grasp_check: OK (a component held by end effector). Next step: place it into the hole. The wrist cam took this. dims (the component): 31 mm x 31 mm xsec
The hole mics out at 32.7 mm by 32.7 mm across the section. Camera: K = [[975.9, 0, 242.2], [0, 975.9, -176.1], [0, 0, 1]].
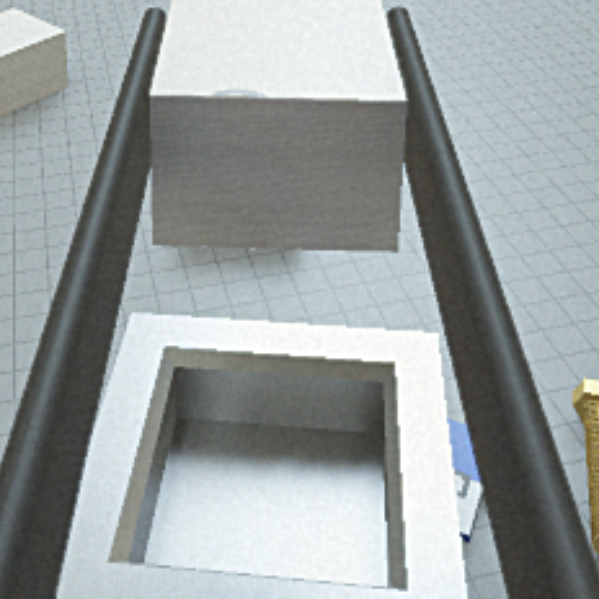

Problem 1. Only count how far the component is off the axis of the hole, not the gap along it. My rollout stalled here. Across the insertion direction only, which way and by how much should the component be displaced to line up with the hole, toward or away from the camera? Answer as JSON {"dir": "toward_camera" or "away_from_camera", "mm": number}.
{"dir": "toward_camera", "mm": 9.5}
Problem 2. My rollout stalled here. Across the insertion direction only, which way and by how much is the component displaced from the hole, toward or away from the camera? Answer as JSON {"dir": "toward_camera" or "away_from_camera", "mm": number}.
{"dir": "away_from_camera", "mm": 9.5}
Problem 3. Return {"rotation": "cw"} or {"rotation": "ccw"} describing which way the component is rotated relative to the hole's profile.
{"rotation": "ccw"}
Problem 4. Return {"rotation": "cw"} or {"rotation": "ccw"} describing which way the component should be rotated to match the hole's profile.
{"rotation": "cw"}
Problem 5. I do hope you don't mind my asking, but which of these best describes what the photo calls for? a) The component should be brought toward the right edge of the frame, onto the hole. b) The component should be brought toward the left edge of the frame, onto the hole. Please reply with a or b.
b
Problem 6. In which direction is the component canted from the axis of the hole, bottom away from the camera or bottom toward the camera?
Away
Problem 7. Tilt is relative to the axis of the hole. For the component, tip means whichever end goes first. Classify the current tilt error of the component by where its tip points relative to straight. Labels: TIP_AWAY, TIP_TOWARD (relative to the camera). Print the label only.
TIP_AWAY
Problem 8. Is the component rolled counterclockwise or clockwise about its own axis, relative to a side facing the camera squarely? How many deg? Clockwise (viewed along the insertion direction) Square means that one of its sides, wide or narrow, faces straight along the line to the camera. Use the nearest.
Counterclockwise, 1 deg
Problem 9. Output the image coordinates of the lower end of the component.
(274, 176)
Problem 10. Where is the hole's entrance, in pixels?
(268, 450)
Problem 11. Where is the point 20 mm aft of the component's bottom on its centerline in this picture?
(277, 47)
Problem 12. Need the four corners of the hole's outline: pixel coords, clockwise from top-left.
(174, 355), (383, 370), (391, 573), (126, 548)
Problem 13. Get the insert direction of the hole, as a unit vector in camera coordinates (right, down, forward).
[0.02, 0.98, 0.21]
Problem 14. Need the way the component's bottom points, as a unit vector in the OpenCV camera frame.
[-0.01, 0.97, 0.25]
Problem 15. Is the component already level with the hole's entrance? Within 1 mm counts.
No
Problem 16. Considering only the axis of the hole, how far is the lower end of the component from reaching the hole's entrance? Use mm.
36.6 mm
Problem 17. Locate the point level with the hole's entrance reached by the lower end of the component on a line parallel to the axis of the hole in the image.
(276, 397)
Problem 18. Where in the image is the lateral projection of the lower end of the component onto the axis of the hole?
(265, 216)
